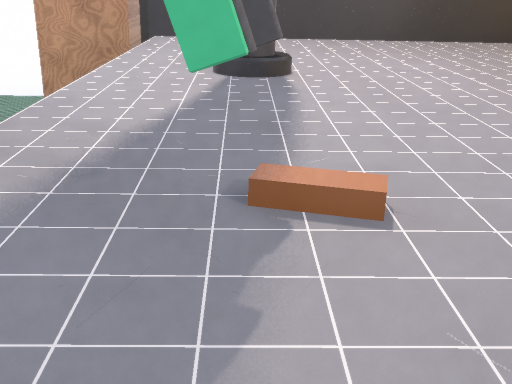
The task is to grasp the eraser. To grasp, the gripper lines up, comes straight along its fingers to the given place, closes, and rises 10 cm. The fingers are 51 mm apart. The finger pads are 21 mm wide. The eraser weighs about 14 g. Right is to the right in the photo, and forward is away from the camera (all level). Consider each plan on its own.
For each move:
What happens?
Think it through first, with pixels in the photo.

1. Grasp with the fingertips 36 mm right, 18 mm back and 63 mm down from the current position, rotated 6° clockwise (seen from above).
Open fingertips: (313, 241) and (336, 195)
Their height above the table: 3 mm
Way in: a finger hits the eraser at (304, 169).
Answer: A finger hits the eraser on the way in.

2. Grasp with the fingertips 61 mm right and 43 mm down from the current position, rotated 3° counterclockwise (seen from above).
Open fingertips: (387, 177) and (380, 143)
Their height above the table: 22 mm
Way in: clear.
Between the pads: nothing. They close 6 mm short of it.
Answer: The fingers miss it, and close on air.

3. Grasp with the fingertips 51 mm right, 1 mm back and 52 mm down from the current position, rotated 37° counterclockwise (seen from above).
Open fingertips: (327, 161) and (395, 196)
Their height above the table: 14 mm
Way in: clear.
The fingers overlap it by 3 mm from their tips.
They meet a corner or a slope.
That's too steep for friction to hold.
Answer: It slips out of the fingers as they lift.

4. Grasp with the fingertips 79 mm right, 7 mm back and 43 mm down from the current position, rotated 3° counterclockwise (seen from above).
Open fingertips: (438, 184) and (421, 148)
Their height above the table: 22 mm
Way in: clear.
Between the pads: nothing. They close 17 mm to the side of it.
Answer: The fingers miss it, and close on air.

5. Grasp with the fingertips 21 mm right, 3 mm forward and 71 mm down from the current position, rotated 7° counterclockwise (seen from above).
Open fingertips: (284, 237) and (288, 194)
Their height above the table: -5 mm
Way in: a finger hits the table at (249, 231).
Answer: A finger hits the table on the way in.
